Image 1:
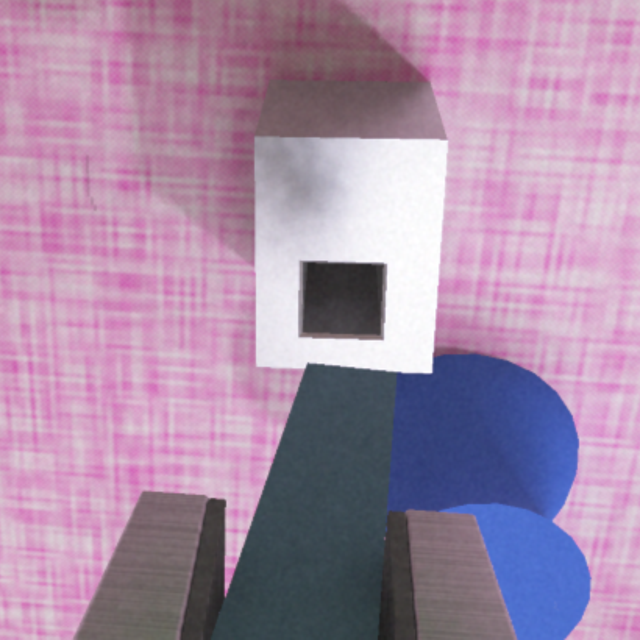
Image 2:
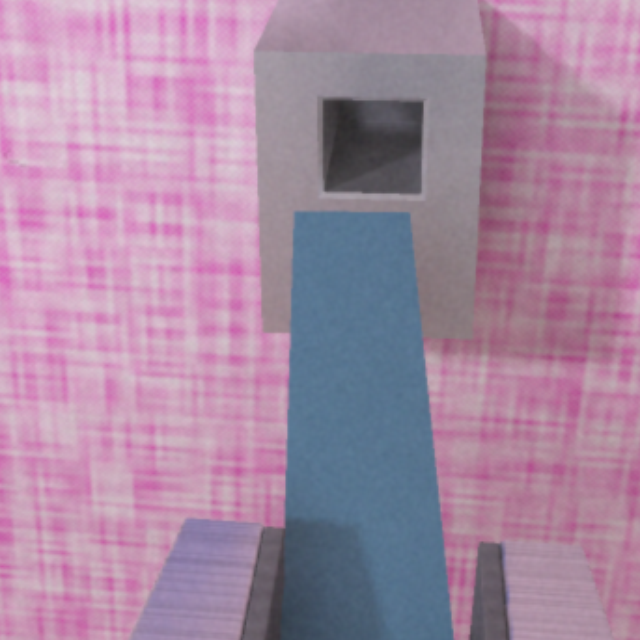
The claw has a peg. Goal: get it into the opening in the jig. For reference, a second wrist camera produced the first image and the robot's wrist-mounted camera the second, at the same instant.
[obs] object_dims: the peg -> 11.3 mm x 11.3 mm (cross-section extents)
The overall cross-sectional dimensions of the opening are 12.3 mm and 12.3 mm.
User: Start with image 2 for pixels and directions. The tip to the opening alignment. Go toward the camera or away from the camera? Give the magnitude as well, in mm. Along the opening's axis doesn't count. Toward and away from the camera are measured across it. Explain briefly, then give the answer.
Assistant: Image 2: tip at (350, 257), opening at (372, 149)
Image 1: tip at (348, 409), opening at (342, 301)
Let g be the gap along the axis, d the offset away from image 2's camera, and s the offset to the right in image 2
s ≈ -0.9 mm
In image 2 it looks 11.0 mm out along the axis: 0.36 g + 0.93 d + 0.01 s = 11.0
In image 1 it looks 13.7 mm out along the axis: 0.46 g - 0.88 d - 0.12 s = 13.7
Solving: g = 30.0 mm, d = 0.2 mm
Answer: Toward, 0.2 mm
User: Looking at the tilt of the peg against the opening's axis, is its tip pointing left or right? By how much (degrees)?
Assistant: Left, 6°
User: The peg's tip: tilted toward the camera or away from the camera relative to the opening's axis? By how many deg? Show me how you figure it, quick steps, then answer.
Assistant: If it were straight, the peg would be seen about 26° from end-on
It's seen about 38° from end-on
Its back end leans 38 - 26 = 12° away from the camera, so its tip points toward the camera
Answer: Toward, 12°
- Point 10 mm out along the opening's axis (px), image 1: (341, 332)
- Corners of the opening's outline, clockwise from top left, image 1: (302, 263), (383, 266), (380, 337), (301, 334)
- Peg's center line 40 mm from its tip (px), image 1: (316, 574)
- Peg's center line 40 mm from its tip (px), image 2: (361, 595)
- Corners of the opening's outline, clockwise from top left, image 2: (322, 100), (423, 102), (421, 196), (322, 193)
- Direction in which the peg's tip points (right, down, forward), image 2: [-0.01, -0.58, 0.82]
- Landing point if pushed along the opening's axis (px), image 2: (364, 151)
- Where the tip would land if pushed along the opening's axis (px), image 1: (348, 299)
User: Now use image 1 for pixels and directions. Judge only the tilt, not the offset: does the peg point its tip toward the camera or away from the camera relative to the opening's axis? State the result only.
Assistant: Away
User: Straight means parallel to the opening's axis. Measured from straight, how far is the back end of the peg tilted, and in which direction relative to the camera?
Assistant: 13°, toward the camera
